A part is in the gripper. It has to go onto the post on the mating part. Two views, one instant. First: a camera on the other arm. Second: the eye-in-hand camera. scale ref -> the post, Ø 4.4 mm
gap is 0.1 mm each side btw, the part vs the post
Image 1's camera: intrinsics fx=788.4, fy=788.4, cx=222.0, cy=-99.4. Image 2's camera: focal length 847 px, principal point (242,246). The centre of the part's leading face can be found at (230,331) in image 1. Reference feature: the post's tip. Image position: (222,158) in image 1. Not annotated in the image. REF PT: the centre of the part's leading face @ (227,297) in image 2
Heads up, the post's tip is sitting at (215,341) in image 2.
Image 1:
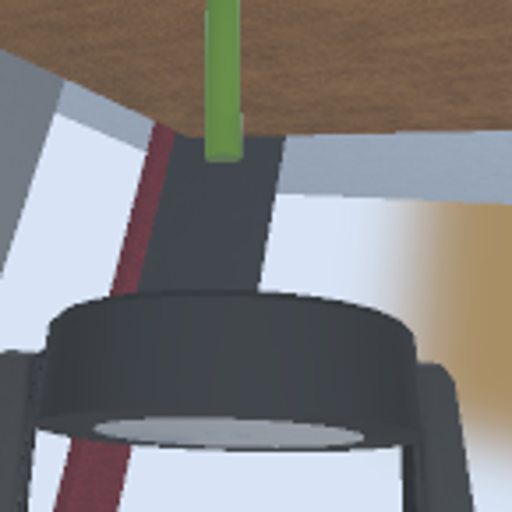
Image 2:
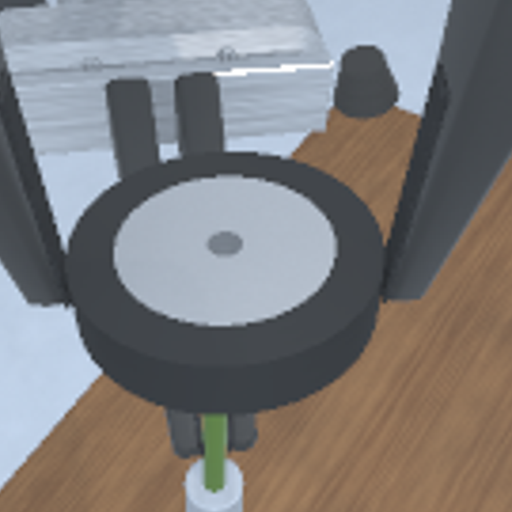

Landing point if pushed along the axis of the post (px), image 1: (229,169)
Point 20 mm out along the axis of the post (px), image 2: (215,257)
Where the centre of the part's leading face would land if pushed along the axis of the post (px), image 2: (225,369)
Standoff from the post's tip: 18 mm
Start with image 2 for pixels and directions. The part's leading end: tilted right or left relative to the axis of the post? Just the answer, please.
Right
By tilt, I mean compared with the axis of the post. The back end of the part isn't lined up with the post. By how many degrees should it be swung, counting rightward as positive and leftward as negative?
+3°
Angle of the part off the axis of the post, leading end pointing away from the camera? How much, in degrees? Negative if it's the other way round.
-7
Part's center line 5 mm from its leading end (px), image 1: (229,383)
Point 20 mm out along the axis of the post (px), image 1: (223,353)
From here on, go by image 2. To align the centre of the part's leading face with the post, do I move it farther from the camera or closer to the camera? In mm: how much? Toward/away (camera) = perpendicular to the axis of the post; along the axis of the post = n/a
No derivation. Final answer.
Farther, 5 mm
